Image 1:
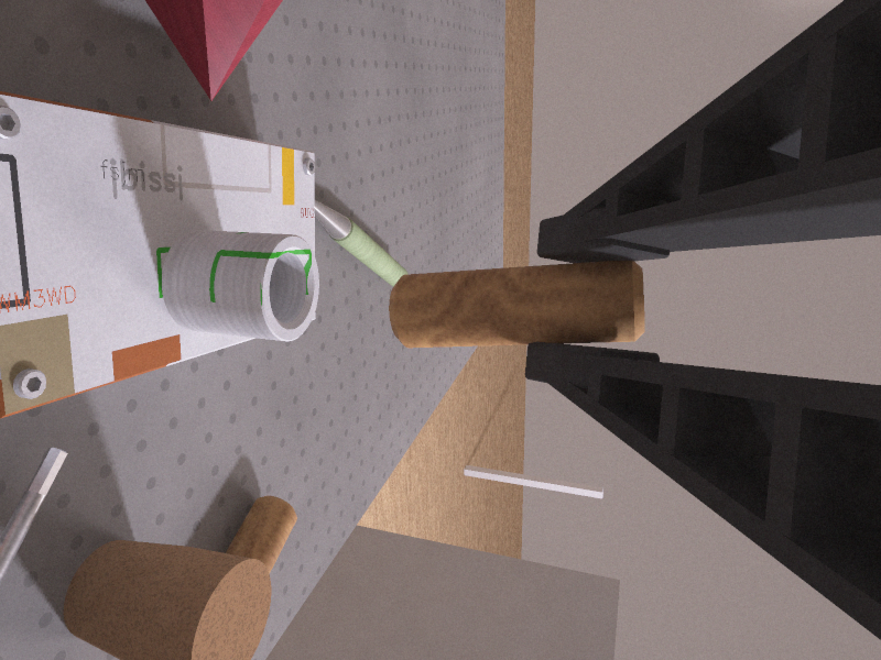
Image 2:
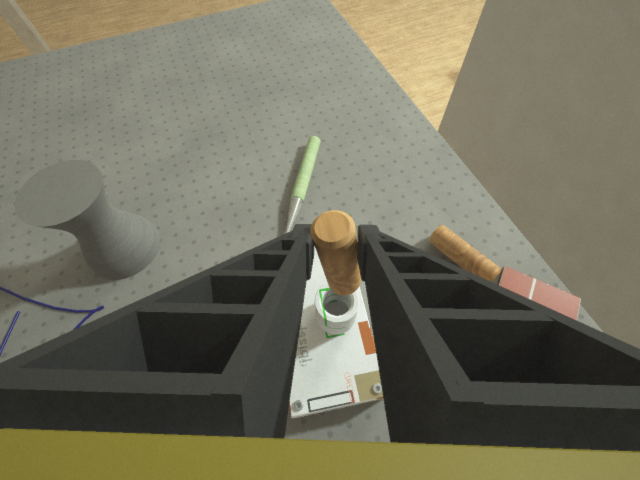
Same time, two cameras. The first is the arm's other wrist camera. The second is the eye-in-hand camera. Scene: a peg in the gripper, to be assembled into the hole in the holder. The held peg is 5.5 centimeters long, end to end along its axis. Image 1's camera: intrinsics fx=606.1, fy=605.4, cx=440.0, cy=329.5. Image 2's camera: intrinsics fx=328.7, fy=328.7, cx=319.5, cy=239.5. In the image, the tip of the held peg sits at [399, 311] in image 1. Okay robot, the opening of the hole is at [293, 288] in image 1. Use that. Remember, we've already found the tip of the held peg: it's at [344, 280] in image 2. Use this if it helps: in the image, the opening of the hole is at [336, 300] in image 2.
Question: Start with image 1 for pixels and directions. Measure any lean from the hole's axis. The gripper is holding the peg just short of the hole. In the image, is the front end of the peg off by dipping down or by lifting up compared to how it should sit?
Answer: down
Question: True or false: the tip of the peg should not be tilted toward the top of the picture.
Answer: False
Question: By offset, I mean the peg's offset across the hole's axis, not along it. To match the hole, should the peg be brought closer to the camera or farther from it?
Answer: Closer
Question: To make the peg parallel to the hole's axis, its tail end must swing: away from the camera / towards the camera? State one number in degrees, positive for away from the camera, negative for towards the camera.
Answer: 0
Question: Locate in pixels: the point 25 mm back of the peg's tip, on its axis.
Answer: [503, 306]
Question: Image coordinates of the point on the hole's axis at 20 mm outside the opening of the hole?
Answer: [366, 294]
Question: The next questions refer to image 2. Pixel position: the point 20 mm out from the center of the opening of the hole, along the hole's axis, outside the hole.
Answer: [337, 288]
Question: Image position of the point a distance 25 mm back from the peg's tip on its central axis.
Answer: [339, 260]
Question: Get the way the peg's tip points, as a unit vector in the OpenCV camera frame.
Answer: [0.15, 0.48, 0.86]
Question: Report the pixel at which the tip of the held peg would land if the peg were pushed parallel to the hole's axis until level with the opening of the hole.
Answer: [342, 299]
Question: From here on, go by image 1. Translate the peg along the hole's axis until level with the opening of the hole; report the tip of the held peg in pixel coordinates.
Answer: [293, 302]
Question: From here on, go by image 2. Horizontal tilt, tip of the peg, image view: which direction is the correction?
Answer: Left
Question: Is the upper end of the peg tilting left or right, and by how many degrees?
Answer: Left, 7 degrees
